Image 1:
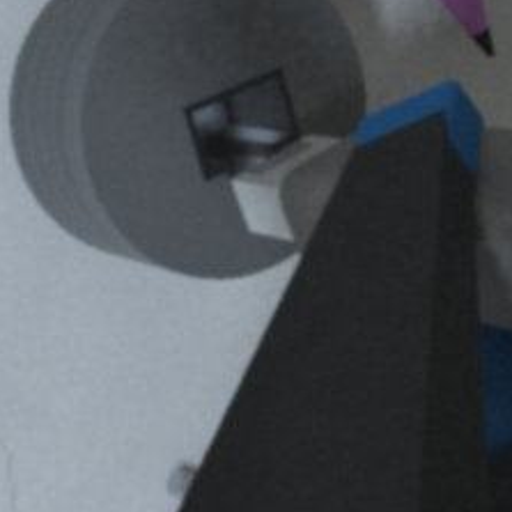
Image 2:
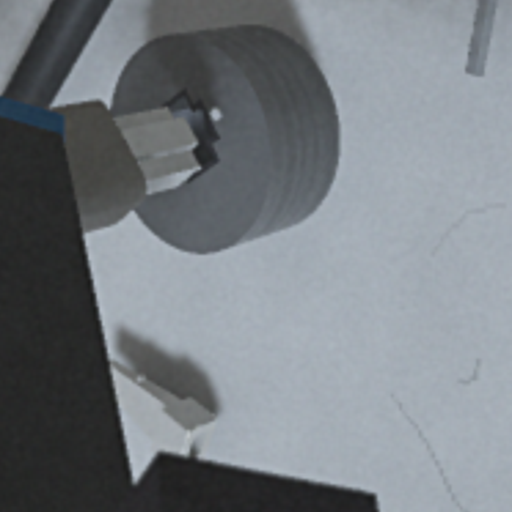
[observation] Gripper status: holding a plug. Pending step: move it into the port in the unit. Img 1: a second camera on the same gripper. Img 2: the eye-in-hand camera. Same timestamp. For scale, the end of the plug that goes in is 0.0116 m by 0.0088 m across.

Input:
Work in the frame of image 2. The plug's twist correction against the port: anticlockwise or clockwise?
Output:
The twist correction is clockwise.
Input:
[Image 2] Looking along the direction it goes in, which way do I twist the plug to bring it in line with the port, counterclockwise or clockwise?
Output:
Twist it 5° clockwise.
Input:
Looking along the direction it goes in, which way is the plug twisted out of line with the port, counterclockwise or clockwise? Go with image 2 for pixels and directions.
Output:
It's twisted 5° counterclockwise out of line.
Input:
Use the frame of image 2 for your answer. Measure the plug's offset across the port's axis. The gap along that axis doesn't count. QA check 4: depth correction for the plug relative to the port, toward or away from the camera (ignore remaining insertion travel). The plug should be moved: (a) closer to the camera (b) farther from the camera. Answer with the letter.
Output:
b
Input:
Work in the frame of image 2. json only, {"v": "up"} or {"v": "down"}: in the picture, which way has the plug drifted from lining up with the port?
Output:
{"v": "down"}
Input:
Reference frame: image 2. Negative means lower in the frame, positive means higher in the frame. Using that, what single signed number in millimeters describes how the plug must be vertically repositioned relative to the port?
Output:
+1 mm
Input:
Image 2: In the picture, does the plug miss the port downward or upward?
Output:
It misses downward in the picture.
